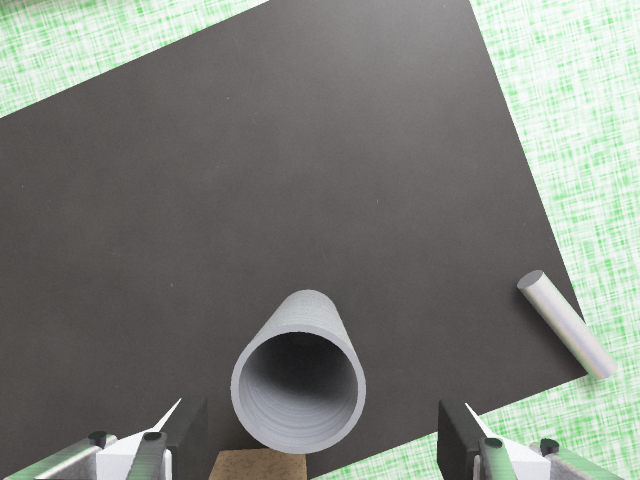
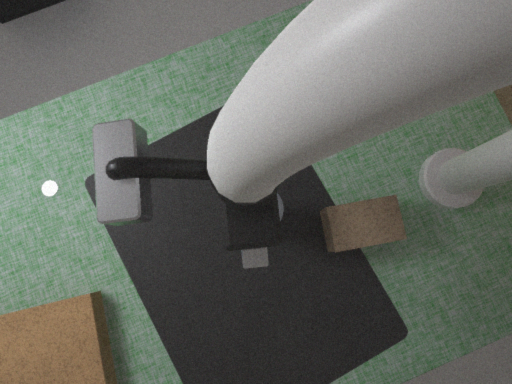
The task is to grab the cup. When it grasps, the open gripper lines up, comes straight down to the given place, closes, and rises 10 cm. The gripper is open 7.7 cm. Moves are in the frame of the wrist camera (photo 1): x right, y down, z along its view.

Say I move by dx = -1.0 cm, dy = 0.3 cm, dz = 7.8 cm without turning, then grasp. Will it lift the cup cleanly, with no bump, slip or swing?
Yes.

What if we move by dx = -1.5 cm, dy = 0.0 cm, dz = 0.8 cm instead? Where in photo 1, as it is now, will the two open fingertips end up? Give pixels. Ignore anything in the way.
(171, 418) and (388, 421)

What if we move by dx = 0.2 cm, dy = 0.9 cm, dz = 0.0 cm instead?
(215, 454) and (444, 458)

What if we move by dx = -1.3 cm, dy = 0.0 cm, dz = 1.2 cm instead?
(179, 413) and (391, 417)

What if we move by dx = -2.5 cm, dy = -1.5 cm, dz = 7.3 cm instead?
(193, 336) and (348, 339)

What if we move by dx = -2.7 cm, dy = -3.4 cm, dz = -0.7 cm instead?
(118, 331) and (358, 334)

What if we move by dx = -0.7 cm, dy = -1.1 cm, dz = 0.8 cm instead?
(194, 387) and (411, 391)
